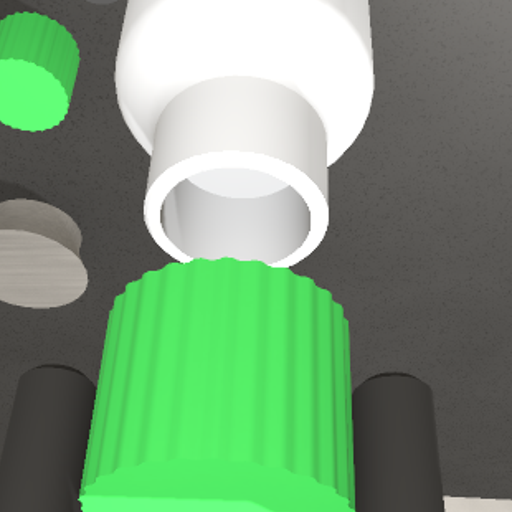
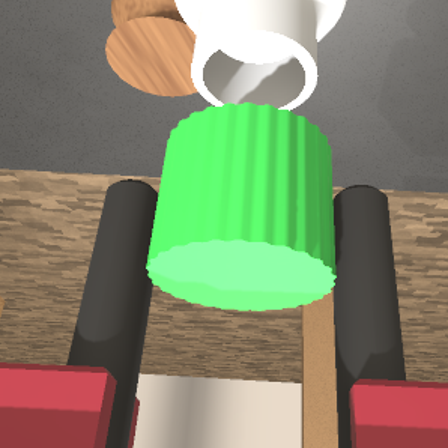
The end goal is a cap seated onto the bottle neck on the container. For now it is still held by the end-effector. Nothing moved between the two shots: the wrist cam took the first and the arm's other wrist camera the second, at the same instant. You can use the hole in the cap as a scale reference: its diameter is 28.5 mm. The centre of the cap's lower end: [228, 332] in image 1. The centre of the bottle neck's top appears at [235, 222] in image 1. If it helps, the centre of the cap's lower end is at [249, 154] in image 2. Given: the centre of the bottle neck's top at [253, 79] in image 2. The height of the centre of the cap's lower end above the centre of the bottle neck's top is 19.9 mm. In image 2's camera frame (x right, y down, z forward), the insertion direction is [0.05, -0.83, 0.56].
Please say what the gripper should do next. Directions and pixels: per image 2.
It's lined up and straight, so slide it straight on.
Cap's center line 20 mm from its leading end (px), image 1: [219, 469]
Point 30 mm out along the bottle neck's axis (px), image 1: [224, 398]
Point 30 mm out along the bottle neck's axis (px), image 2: [246, 198]
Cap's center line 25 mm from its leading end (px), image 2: [241, 274]
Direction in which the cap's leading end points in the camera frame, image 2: [0.05, -0.83, 0.56]
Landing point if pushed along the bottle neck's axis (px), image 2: [253, 79]
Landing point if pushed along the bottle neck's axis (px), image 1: [235, 221]
